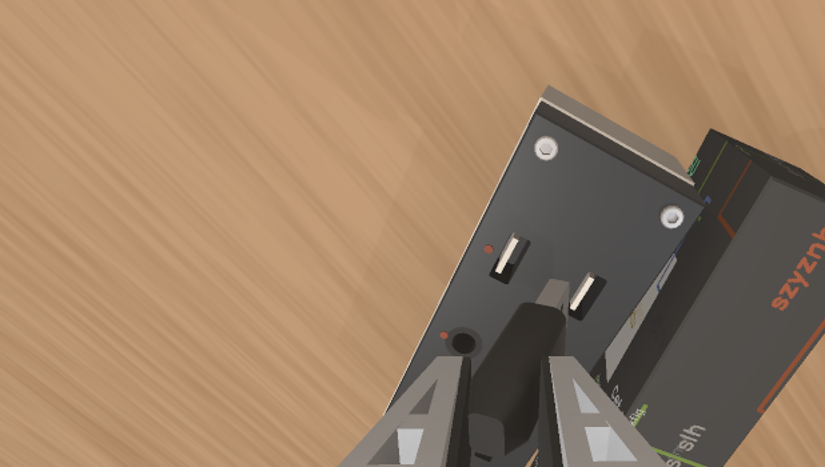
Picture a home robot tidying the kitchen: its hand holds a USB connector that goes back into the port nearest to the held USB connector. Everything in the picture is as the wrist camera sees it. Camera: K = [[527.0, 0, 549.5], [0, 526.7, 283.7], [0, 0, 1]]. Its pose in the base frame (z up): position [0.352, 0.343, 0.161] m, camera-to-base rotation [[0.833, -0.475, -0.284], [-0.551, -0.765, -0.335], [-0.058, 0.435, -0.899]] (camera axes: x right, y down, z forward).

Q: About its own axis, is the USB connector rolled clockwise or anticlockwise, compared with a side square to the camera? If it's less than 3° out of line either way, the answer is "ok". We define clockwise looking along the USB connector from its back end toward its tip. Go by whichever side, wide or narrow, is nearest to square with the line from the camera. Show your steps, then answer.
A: Across its tip, its midline runs from (549, 300) to (568, 304)
Square to the camera, that would run from (549, 297) to (567, 307)
So it's rolled about 22° anticlockwise
Answer: Anticlockwise
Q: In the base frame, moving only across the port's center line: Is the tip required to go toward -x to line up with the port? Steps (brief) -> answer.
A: Move to the right ≈ 5.9 mm, along [0.82, -0.57, 0.00]
Move away from the viewer ≈ 3.0 mm, along [-0.57, -0.82, 0.00]
x: 5.9 × 0.82 + 3.0 × -0.57 = 3.1 mm
Answer: No
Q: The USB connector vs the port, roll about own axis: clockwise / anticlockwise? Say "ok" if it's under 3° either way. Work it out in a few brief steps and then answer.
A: Across its tip, its midline runs from (549, 300) to (568, 304)
Matched to the port, that would run from (550, 297) to (567, 308)
So it's rolled about 25° anticlockwise
Answer: Anticlockwise
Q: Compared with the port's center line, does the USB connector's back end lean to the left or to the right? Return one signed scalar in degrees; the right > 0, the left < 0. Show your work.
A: Tip at (558, 302)
30 mm back along its center line: (509, 393)
If it were straight, that would be at (551, 385)
The difference has a component of 42.5 px to the left
At about 5.81 px/mm, that's 42.5 / 5.81 = 7.3 mm
Its back end leans asin(7.3 / 30) = 14° that way, so its tip points to the right
Answer: -14
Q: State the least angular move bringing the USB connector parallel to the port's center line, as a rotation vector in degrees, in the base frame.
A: [3, 15, 0]
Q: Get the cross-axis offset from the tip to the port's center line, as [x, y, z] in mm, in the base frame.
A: [3.2, -5.8, 0.0]
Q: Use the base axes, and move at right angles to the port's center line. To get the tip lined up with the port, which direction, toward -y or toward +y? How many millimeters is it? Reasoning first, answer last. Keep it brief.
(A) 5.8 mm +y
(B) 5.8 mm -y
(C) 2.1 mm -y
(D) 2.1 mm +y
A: Move to the right ≈ 5.9 mm, along [0.82, -0.57, 0.00]
Move away from the viewer ≈ 3.0 mm, along [-0.57, -0.82, 0.00]
y: 5.9 × -0.57 + 3.0 × -0.82 = -5.8 mm
Answer: B
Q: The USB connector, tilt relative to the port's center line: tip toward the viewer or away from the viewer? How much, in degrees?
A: Toward, 6°
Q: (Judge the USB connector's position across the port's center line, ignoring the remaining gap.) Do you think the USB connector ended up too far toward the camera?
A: Yes
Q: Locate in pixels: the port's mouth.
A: (585, 297)
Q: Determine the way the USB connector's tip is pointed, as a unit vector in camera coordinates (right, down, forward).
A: [0.30, -0.50, 0.81]
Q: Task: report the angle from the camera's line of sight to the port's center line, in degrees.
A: 27°
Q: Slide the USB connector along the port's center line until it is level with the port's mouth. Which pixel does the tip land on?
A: (560, 284)
